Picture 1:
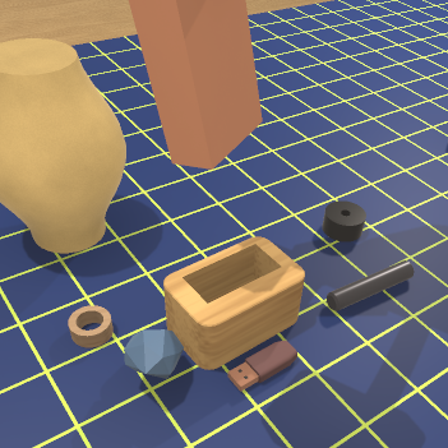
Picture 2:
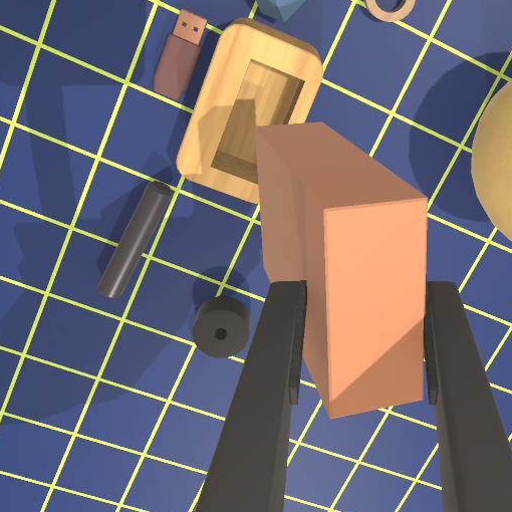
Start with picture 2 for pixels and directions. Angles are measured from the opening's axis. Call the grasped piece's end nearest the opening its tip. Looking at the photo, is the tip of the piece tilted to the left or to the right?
To the left.

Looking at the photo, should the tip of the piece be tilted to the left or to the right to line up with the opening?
To the right.

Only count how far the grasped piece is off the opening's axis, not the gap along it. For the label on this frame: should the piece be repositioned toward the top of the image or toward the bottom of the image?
Top

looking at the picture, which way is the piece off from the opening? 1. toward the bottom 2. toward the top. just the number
1

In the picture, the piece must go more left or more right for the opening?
More left

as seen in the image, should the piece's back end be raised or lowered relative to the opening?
it should be lowered.

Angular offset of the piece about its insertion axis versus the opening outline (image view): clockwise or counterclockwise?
counterclockwise
